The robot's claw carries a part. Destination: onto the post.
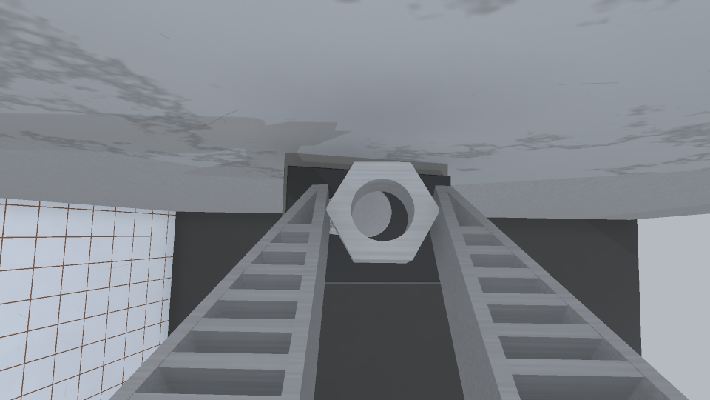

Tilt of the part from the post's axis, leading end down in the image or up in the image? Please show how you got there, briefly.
Leading end at (379, 218)
10 mm back along its center line: (381, 212)
If it were straight, that would be at (390, 217)
The difference has a component of 6.5 px up in the image
At about 3.76 px/mm, that's 6.5 / 3.76 = 1.7 mm
Its rear end leans asin(1.7 / 10) = 10° that way, so its leading end points down in the image
=> Down
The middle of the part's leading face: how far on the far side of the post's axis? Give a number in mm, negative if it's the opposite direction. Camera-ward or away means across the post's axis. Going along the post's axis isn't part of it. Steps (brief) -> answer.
Leading end at (379, 218), post at (368, 211)
Gap along the axis ≈ 5.4 mm
Pushed straight on, it lands at (374, 218)
Its miss has a component of 5.6 px away from the camera
Scale that way ≈ 3.16 px/mm
Offset = 5.6 / 3.16 = 1.8 mm
=> 1.8
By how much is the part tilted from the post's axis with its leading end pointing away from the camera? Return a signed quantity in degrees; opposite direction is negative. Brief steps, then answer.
Leading end at (379, 218)
10 mm back along its center line: (381, 212)
If it were straight, that would be at (390, 217)
The difference has a component of 7.9 px towards the camera
At about 3.57 px/mm, that's 7.9 / 3.57 = 2.2 mm
Its rear end leans asin(2.2 / 10) = 13° that way, so its leading end points away from the camera
=> 13
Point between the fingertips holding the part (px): (380, 207)
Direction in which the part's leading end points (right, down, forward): [0.02, 0.22, 0.97]
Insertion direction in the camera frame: [-0.22, 0.08, 0.97]
